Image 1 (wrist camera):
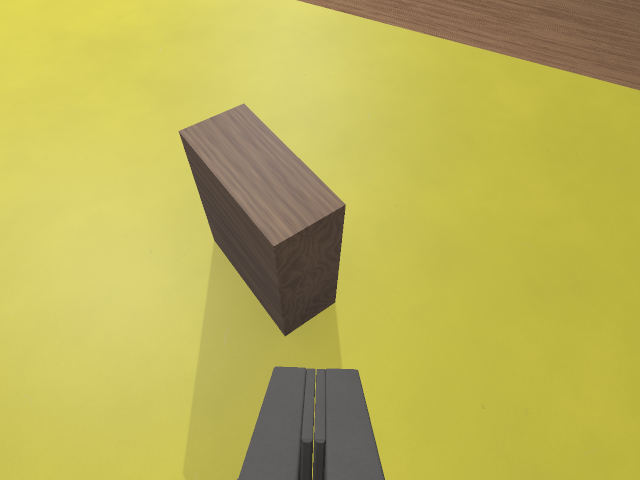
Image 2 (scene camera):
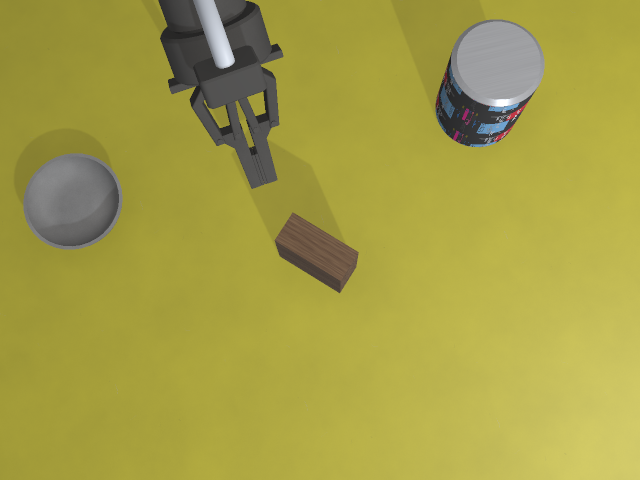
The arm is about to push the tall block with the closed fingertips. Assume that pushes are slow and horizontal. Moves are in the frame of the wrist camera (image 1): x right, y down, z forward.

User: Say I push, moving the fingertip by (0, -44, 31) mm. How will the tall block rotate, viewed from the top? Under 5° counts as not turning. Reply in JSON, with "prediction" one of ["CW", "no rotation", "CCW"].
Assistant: {"prediction": "CCW"}

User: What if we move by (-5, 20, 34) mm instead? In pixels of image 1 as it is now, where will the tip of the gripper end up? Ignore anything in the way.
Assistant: (302, 417)

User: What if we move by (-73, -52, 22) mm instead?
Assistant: (92, 213)
